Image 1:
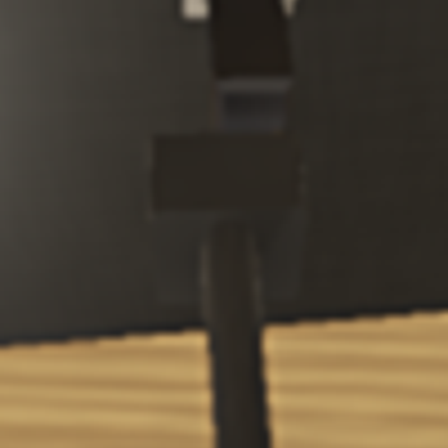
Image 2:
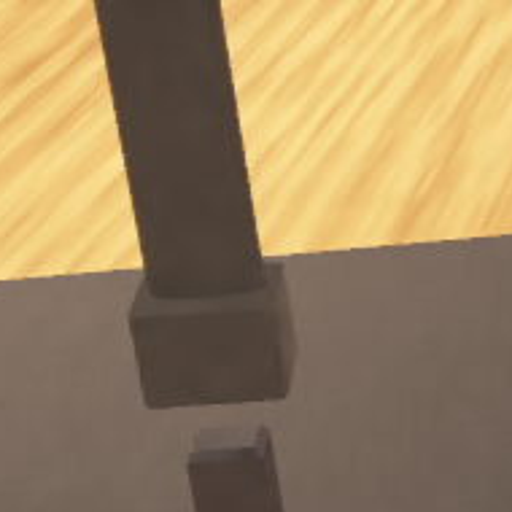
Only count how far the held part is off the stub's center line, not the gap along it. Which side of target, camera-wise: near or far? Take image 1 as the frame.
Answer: Far.
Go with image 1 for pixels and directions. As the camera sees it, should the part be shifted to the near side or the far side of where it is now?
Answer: the near side
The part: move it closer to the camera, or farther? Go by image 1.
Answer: Closer
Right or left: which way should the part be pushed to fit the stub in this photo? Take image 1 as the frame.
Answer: It should be pushed to the right.
